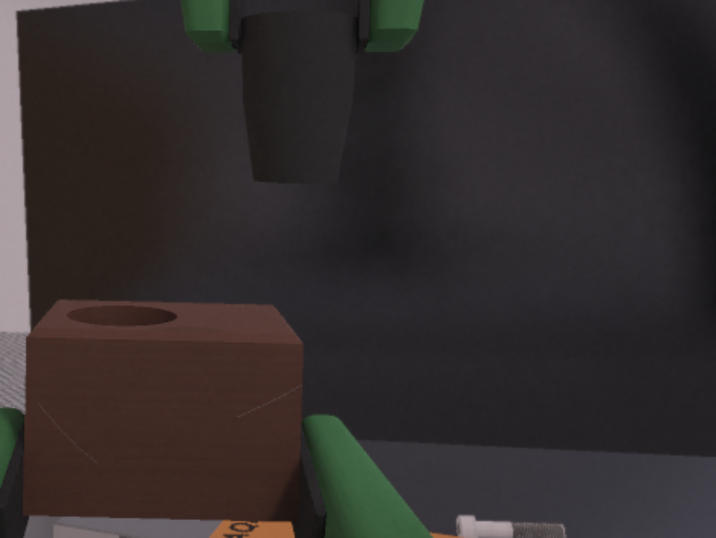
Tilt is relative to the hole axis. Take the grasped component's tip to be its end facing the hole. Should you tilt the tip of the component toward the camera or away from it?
toward
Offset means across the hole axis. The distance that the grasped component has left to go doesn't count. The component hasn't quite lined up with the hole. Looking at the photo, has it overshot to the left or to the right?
It has overshot to the right.
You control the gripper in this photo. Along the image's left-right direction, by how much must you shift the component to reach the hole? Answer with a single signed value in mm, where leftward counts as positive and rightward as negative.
+24.4 mm
